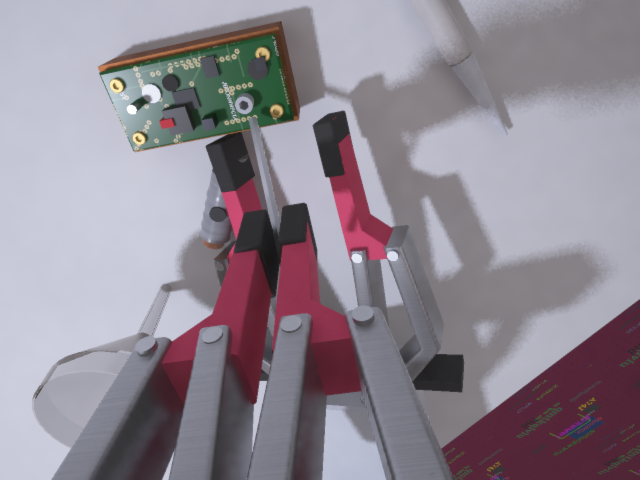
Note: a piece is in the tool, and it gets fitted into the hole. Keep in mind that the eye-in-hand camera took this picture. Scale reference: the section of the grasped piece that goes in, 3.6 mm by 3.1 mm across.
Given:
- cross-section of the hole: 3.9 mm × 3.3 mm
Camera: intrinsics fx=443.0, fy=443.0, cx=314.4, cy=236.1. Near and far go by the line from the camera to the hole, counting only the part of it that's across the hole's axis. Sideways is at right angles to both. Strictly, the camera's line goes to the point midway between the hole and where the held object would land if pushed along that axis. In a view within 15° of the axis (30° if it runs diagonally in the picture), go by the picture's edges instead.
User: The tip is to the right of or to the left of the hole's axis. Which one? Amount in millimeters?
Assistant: 5.2 mm right
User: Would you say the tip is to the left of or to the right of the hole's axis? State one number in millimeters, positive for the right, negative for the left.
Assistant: +5.2
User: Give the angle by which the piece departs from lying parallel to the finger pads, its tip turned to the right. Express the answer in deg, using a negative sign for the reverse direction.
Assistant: -8
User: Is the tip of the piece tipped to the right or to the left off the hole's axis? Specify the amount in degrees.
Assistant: 25° left
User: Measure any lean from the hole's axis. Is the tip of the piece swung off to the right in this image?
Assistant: No.
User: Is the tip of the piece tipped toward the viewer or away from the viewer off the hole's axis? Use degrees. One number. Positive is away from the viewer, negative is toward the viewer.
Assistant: -21
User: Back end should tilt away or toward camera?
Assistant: toward
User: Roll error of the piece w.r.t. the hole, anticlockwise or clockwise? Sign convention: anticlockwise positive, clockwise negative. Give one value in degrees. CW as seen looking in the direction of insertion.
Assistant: 0
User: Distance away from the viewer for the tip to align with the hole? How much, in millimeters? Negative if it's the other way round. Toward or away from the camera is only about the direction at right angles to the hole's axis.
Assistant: -3.2
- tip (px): (253, 119)
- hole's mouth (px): (243, 105)
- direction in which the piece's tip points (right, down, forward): [-0.23, -0.86, 0.46]
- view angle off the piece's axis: 47°
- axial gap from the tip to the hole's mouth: 1.0 mm
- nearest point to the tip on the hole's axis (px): (243, 106)
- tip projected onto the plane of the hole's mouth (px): (253, 118)
